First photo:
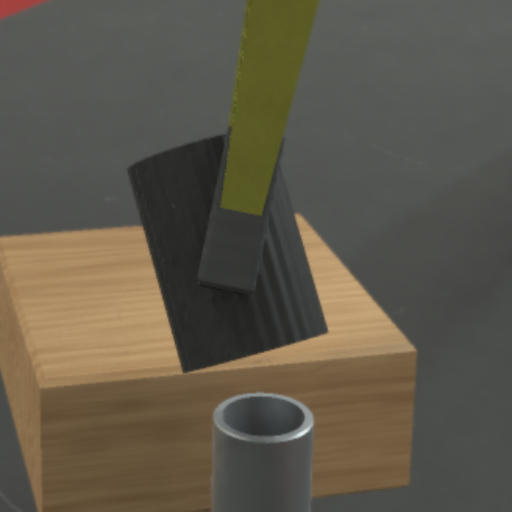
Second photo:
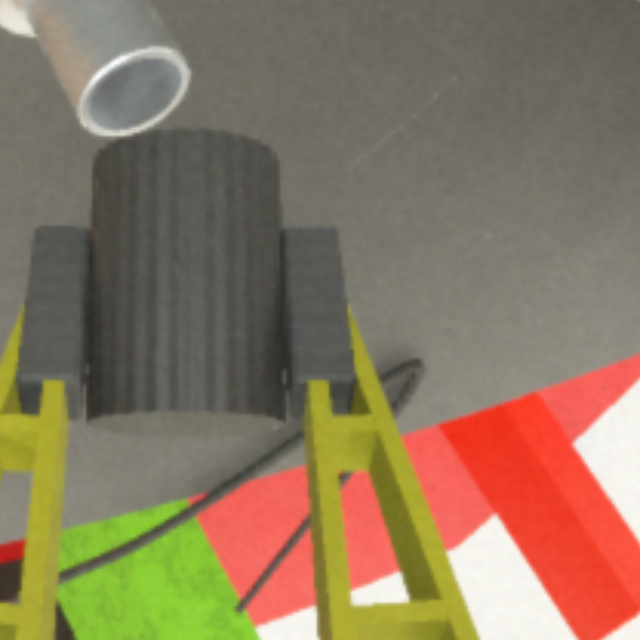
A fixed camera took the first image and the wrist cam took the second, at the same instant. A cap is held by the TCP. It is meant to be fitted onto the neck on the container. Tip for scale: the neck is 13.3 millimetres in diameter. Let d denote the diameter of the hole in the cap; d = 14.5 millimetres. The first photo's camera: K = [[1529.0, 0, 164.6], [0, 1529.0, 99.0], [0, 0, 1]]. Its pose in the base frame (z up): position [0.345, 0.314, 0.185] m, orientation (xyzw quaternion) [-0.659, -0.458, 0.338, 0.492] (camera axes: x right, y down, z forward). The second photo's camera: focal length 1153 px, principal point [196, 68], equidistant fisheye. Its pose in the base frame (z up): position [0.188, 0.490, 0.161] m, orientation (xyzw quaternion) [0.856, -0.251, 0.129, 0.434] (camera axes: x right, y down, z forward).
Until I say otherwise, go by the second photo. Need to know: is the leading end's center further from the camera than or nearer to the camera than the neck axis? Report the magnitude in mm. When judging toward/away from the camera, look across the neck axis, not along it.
1.6 mm further
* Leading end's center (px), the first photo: [255, 352]
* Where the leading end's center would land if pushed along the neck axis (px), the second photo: [147, 98]
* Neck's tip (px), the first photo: [263, 415]

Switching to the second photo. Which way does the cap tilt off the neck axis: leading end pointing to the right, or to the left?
Right

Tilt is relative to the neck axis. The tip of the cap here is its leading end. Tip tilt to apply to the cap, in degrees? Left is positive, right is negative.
+28.8°

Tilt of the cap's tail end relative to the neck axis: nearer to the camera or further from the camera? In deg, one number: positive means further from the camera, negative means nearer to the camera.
+9.0

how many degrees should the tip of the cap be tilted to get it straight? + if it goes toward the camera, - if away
-9.0°
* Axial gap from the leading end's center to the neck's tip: 9.7 mm
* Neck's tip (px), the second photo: [136, 95]
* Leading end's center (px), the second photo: [186, 163]
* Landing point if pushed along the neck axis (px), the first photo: [254, 420]

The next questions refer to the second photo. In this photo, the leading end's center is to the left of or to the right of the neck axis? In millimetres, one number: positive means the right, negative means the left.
+0.9

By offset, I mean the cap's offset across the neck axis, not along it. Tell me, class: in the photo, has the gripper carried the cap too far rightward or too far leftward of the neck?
It has carried it too far rightward.
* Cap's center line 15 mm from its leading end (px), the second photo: [186, 303]
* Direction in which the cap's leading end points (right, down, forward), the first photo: [0.27, 0.95, -0.15]

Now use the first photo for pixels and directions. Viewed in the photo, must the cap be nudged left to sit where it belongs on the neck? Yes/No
No

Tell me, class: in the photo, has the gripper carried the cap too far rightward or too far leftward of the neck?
It has carried it too far leftward.
